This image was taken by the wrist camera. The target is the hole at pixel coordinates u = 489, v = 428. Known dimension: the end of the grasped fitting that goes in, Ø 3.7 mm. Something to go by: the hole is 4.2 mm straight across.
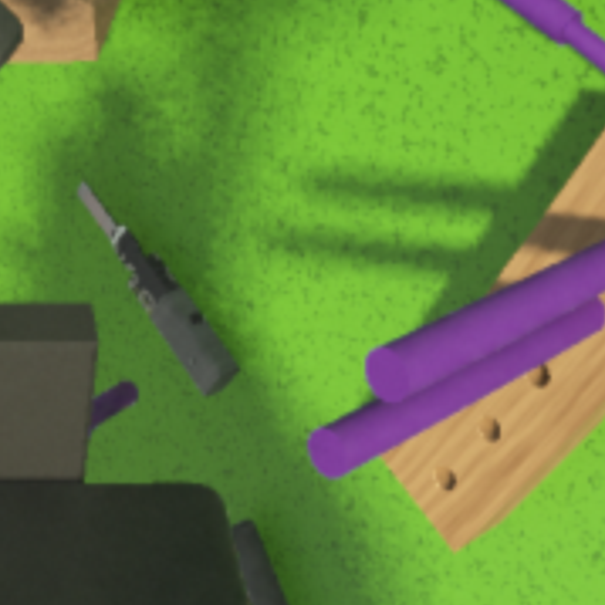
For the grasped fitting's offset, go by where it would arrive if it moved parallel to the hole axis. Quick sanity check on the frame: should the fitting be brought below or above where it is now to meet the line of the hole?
Below

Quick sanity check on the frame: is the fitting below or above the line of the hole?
Above

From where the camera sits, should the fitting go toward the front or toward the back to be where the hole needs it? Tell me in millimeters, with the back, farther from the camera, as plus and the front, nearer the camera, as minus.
-20 mm

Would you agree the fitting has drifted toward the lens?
No

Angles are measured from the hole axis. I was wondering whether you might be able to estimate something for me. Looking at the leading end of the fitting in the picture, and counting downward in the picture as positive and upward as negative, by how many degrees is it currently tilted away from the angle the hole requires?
-7.5°

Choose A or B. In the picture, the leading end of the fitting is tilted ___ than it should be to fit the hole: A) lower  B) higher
B

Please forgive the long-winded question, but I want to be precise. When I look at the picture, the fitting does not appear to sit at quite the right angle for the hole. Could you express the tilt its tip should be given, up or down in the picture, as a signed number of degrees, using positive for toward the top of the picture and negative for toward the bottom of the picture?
-7.5°

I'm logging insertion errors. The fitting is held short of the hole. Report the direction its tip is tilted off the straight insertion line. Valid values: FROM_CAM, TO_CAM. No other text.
FROM_CAM

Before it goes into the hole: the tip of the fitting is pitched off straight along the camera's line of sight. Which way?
Away from the lens
